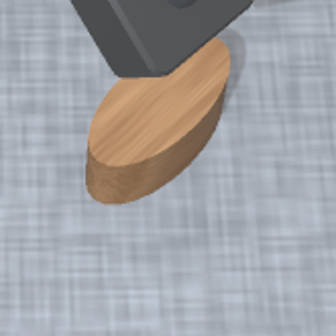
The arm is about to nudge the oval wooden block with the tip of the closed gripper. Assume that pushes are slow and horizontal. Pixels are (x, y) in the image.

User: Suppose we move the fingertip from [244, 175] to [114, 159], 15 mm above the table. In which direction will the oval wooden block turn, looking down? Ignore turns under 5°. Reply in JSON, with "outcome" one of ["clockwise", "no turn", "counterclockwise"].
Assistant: {"outcome": "clockwise"}

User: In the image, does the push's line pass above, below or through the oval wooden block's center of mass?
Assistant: Below it

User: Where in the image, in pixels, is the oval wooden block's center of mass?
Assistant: [157, 119]
